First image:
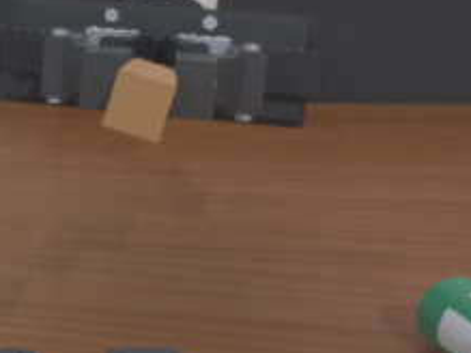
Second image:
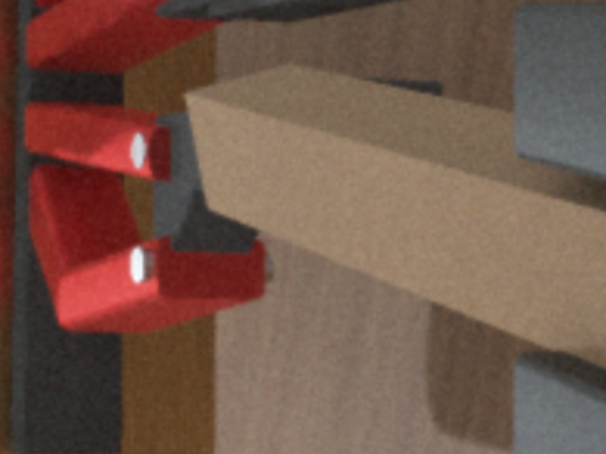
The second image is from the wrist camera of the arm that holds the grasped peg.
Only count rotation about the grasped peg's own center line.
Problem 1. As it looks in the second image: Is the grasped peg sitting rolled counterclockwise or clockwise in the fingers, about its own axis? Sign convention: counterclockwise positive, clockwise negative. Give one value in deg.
12
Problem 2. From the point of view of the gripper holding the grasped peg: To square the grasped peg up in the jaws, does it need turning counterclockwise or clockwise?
Clockwise
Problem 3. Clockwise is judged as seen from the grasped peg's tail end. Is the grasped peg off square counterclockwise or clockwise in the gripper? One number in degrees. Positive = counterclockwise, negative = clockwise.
12
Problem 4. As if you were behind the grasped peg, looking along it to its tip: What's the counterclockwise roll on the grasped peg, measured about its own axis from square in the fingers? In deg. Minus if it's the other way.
12
